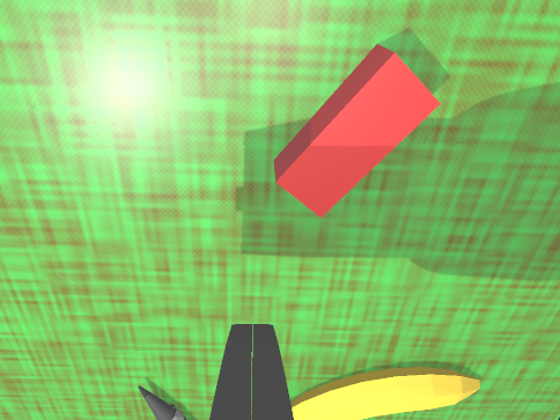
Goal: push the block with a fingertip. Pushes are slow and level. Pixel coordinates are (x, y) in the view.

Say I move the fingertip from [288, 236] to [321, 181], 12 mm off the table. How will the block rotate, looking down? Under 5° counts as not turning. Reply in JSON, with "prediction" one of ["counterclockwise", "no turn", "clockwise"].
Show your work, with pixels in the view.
In the view, it goes mostly up.
The center of mass is at [347, 135].
The push's line passes through the center of mass.
Pushing up, through the center of mass, slides it with almost no turn.
Answer: {"prediction": "no turn"}
